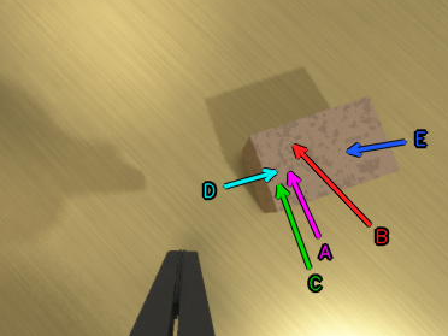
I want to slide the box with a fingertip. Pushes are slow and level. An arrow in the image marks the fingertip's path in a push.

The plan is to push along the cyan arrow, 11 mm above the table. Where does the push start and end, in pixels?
From [225, 186] to [274, 172]

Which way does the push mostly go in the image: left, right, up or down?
right

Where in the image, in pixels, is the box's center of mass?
[311, 159]

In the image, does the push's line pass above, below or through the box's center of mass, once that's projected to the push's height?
Through it

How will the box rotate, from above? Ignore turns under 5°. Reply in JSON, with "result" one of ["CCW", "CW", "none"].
{"result": "none"}
